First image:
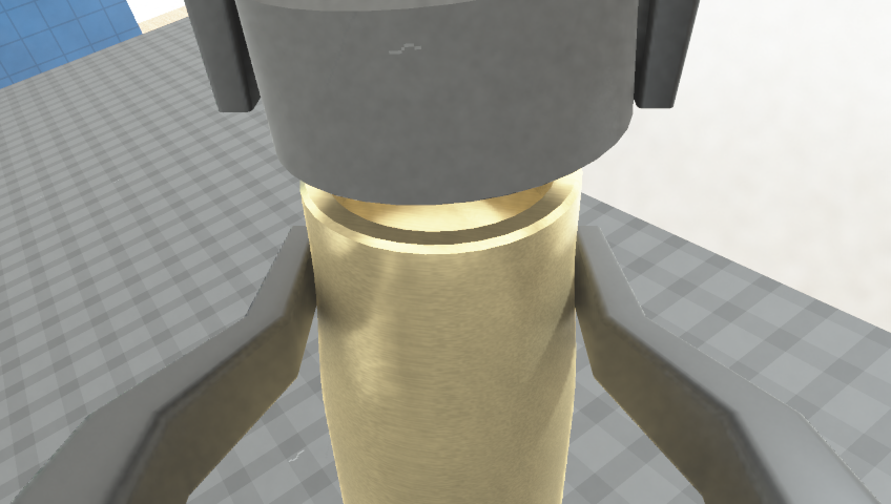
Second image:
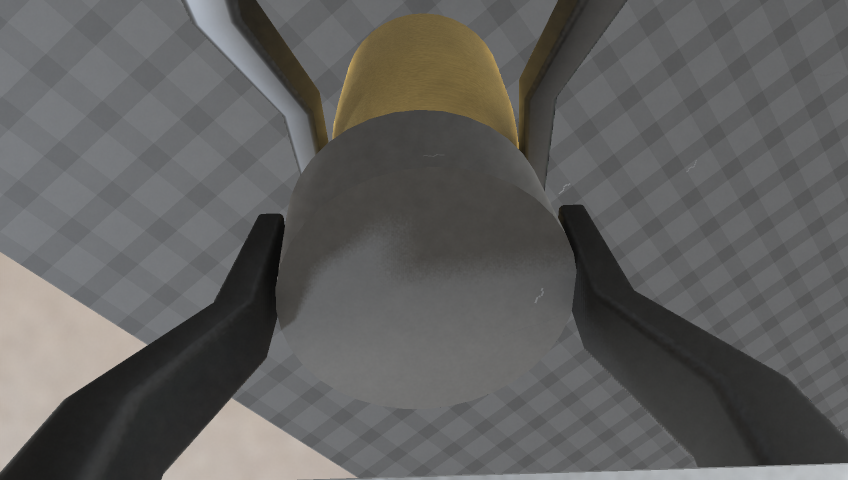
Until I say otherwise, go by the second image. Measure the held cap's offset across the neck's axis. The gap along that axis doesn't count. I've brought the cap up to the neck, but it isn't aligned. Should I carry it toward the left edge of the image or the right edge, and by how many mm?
The right edge, 1.9 mm
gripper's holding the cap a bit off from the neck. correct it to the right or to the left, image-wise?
to the right
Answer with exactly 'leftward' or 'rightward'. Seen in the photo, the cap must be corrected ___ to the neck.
rightward
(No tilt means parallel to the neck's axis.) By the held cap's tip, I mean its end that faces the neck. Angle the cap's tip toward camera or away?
away
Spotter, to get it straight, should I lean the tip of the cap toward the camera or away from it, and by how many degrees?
Away from the camera, 2°
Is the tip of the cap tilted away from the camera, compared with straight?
No
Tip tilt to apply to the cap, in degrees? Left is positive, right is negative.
-4°
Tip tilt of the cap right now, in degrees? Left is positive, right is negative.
+4°
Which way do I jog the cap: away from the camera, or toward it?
away
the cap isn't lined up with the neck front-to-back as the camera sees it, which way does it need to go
back, away from the camera
